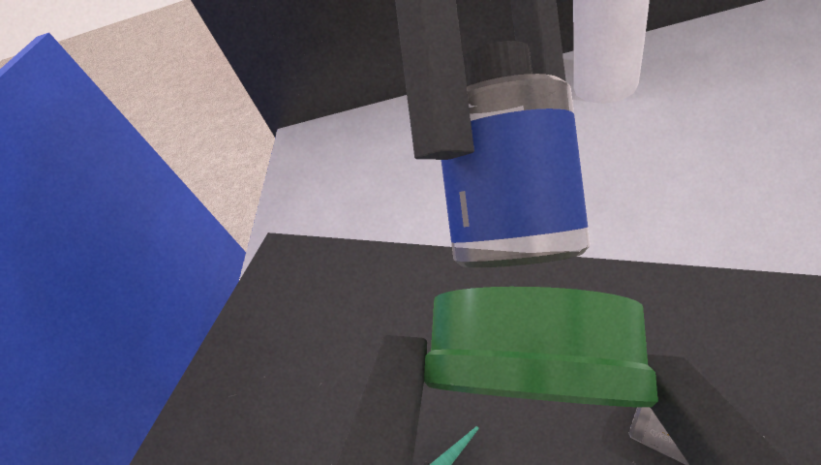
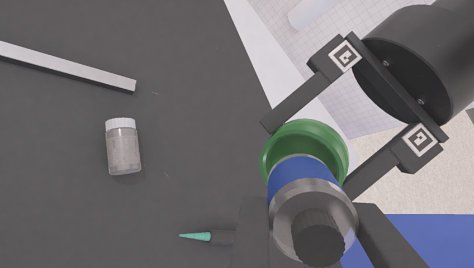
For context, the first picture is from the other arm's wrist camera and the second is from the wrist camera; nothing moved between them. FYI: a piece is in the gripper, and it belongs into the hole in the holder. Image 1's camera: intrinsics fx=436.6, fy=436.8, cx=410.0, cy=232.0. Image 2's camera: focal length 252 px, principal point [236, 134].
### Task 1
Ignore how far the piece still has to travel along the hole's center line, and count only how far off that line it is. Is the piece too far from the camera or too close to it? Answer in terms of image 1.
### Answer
Too close to the camera, by 2.1 mm.
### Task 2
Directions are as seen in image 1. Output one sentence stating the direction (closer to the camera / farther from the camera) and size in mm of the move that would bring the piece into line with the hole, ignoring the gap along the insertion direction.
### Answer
Move it 2.1 mm farther from the camera.
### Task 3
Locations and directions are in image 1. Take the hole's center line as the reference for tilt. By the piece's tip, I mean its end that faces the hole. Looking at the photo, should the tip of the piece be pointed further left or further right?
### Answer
It should be pointed further left.
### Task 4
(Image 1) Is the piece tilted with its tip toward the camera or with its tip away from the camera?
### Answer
It's tilted 20° with its tip away from the camera.
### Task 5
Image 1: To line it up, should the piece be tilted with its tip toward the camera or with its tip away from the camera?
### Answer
Tilt it 20° with its tip toward the camera.
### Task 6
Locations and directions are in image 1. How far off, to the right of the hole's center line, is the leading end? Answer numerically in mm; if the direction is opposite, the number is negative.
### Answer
-3.3
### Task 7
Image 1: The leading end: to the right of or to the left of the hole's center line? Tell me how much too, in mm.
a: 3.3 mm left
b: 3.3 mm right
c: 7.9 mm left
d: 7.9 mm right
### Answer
a
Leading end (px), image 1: [520, 258]
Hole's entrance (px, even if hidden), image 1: [532, 306]
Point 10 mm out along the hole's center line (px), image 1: [531, 272]
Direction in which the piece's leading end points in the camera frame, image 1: [0.12, 0.99, 0.00]
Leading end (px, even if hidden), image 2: [298, 182]
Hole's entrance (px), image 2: [298, 169]
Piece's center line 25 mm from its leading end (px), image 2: [305, 202]
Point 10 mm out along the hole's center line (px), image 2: [294, 176]
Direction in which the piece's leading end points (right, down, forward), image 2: [0.11, -0.23, 0.97]
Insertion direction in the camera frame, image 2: [0.45, -0.30, 0.84]
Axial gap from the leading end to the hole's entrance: 13.4 mm
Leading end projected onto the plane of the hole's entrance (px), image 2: [303, 173]
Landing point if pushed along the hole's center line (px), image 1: [520, 304]
